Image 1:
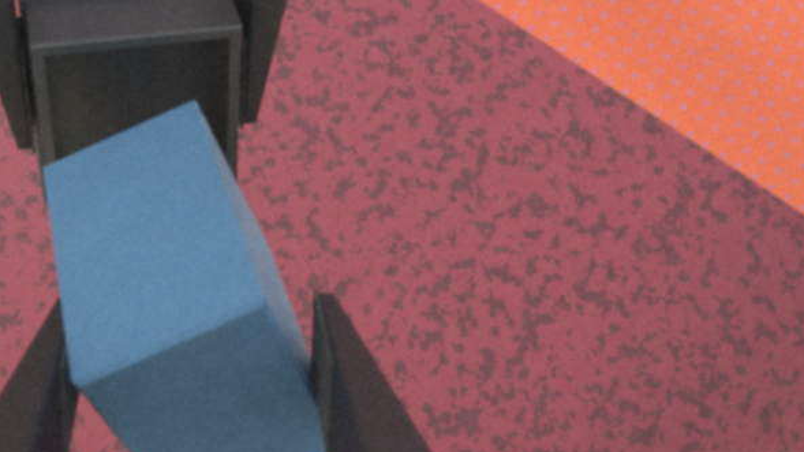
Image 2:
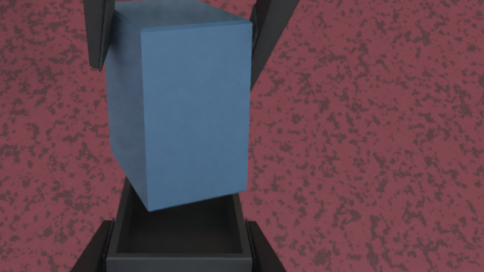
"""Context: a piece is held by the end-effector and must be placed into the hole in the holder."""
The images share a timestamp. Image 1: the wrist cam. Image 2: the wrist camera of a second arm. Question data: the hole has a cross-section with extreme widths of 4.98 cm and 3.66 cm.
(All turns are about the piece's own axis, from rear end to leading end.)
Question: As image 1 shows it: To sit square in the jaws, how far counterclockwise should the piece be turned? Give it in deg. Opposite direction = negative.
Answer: -21

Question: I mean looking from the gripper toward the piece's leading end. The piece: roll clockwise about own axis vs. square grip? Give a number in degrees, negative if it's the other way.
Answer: -21

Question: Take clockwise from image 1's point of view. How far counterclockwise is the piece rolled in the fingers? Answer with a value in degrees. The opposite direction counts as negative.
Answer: 21
